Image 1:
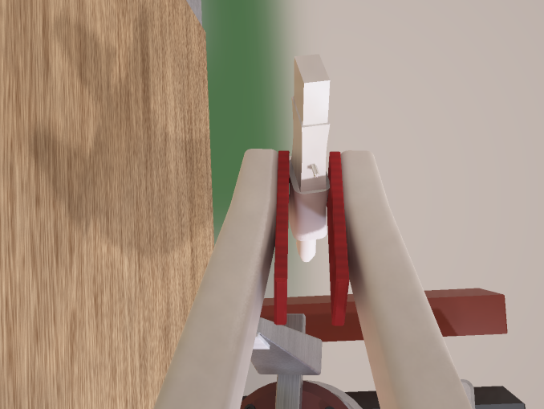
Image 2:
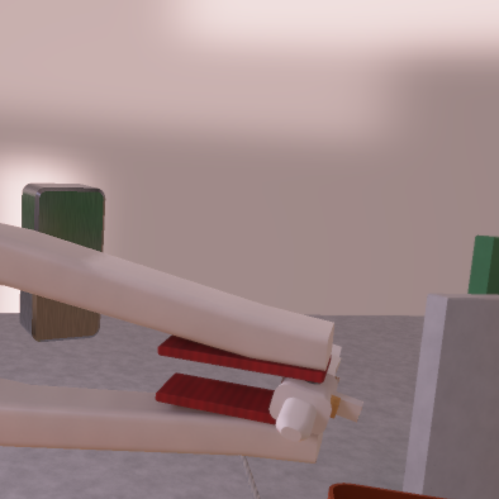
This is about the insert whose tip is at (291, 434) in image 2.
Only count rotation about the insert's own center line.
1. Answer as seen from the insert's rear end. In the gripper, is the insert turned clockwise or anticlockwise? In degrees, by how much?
12° anticlockwise
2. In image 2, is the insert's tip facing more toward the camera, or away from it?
toward
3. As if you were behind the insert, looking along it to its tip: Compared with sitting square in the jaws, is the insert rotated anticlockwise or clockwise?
anticlockwise
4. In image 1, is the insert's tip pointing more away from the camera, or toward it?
away
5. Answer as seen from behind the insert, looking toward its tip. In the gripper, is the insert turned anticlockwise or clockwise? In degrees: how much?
12° anticlockwise
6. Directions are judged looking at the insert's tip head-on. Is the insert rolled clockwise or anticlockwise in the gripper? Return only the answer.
clockwise
